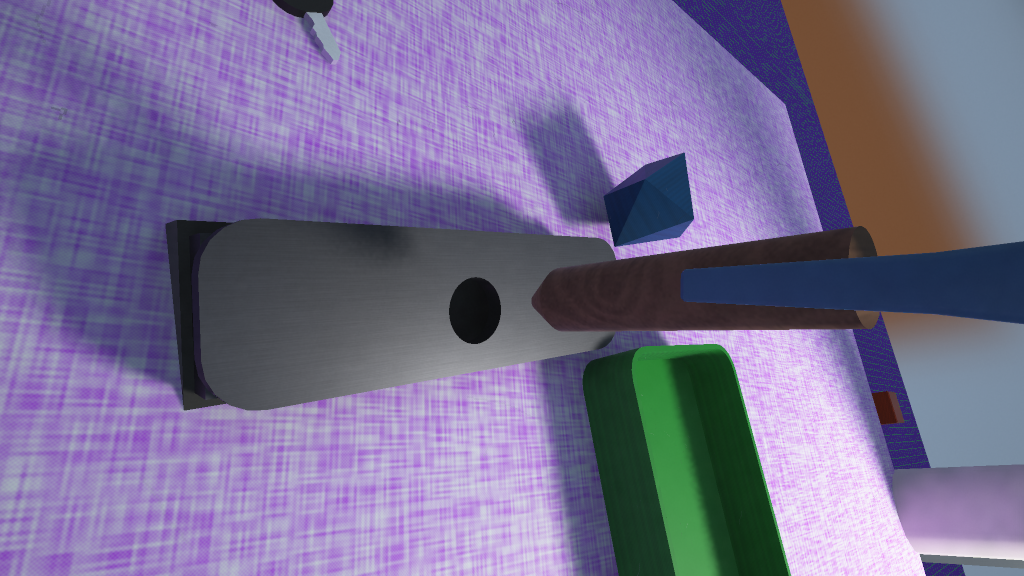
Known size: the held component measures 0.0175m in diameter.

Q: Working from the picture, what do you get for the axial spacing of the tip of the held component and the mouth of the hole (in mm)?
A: 29.1 mm
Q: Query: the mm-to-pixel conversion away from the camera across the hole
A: 2.3
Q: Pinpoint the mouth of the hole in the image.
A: [476, 310]
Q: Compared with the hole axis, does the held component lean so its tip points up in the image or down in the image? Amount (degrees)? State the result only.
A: Down, 3.9°
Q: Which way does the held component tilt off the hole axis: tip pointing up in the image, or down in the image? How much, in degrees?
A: Down, 3.9°
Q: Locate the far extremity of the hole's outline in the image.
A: [500, 311]
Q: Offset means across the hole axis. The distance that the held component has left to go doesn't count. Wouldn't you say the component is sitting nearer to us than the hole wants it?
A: Yes
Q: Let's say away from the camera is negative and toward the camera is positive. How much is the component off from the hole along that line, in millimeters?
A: +1.4 mm
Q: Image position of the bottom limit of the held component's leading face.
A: [537, 309]
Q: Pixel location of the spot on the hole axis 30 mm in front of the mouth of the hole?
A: [542, 313]
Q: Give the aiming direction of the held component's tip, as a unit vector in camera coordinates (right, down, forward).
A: [-0.65, 0.07, 0.75]
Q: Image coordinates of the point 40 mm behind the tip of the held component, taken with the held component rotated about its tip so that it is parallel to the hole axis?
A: [661, 304]
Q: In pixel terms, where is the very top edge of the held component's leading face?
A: [537, 293]
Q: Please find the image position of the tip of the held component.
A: [537, 301]
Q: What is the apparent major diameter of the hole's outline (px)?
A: 67 px
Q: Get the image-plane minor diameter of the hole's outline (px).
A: 52 px
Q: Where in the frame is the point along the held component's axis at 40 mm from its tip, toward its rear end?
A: [657, 292]
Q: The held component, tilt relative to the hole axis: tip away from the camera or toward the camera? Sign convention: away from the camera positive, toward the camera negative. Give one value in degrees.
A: 2.6
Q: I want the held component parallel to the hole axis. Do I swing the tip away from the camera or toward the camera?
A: Toward
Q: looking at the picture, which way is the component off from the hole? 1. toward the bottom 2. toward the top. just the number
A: 2
